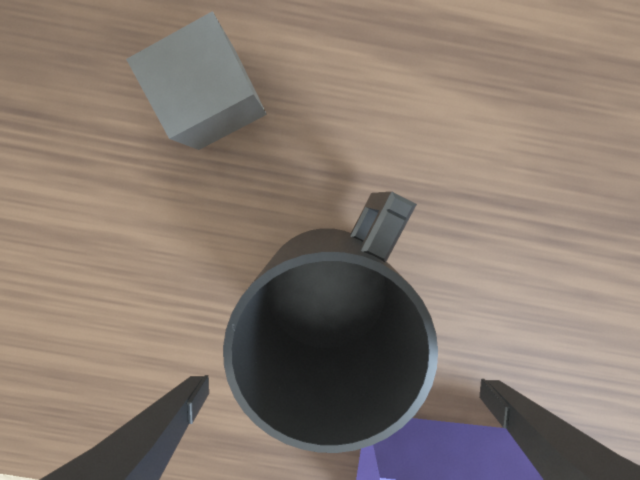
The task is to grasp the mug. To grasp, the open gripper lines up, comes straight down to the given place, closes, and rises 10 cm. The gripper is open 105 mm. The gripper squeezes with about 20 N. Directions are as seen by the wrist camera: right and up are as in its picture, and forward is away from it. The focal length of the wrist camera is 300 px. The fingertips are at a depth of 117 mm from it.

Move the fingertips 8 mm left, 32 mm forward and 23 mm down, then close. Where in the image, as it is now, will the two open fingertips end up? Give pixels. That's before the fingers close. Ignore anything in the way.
(217, 399) and (429, 402)

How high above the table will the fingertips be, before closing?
63 mm

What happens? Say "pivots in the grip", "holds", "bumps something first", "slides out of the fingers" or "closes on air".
slides out of the fingers

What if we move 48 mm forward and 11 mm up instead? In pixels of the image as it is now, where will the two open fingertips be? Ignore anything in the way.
(241, 321) and (432, 323)

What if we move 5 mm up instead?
(209, 370) and (479, 373)
